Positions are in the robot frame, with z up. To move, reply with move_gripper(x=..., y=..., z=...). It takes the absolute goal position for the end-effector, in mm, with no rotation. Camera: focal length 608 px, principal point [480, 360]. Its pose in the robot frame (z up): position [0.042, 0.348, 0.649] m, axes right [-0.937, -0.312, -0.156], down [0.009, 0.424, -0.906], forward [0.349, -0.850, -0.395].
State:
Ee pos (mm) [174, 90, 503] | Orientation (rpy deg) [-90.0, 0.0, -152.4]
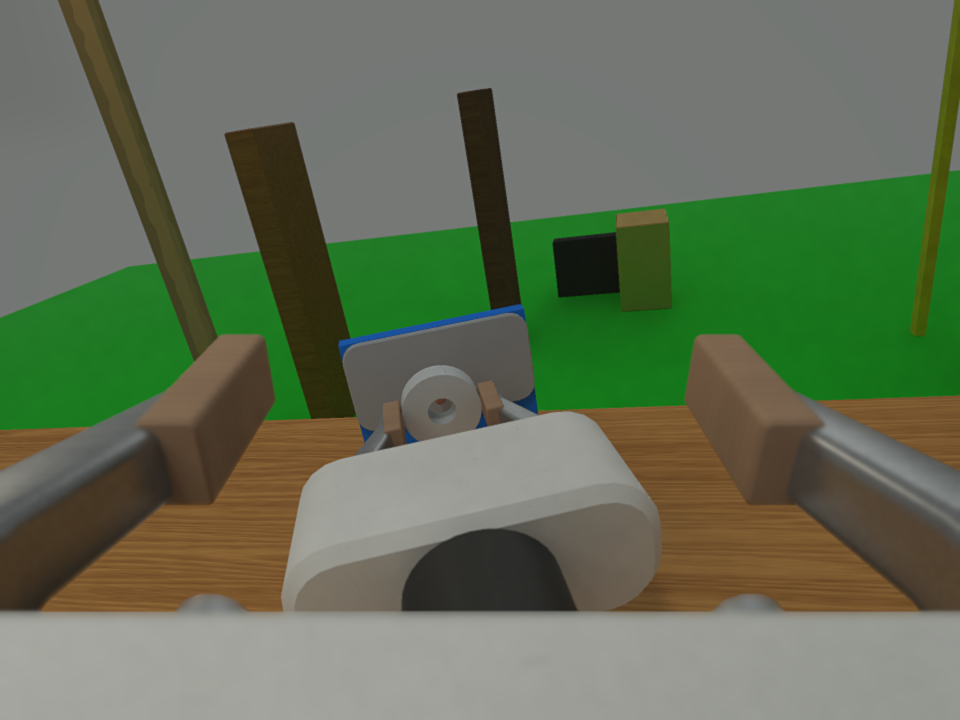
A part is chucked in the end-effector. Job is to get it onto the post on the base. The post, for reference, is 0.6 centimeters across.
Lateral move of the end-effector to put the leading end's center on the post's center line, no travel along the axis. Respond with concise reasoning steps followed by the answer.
Now at [174, 90, 503]
Move by [0, 0, -1]
x: 174 + 0 = 174
y: 90 + 0 = 90
z: 503 - 1 = 502
=> move_gripper(x=174, y=90, z=502)
